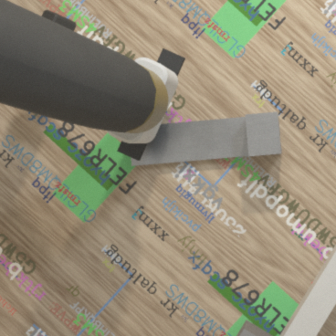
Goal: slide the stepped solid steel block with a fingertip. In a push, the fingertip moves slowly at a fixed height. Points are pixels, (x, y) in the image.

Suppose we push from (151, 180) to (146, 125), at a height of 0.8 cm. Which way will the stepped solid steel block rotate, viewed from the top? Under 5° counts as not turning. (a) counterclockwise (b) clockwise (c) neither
b
